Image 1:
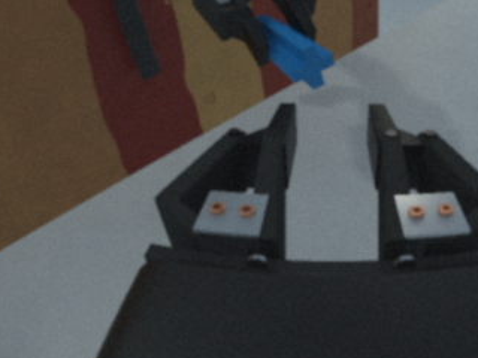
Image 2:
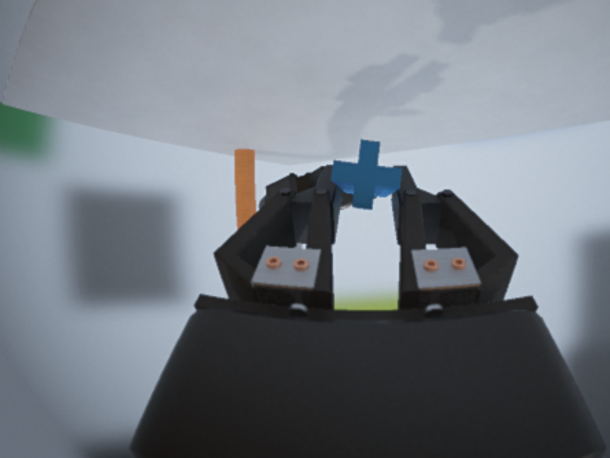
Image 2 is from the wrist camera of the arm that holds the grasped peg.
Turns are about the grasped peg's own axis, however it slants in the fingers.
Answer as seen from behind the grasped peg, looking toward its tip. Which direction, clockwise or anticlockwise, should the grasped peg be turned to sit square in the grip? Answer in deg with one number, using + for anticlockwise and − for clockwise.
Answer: 7
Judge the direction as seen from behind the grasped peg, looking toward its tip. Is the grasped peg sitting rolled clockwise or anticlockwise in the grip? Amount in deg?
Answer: 7° clockwise
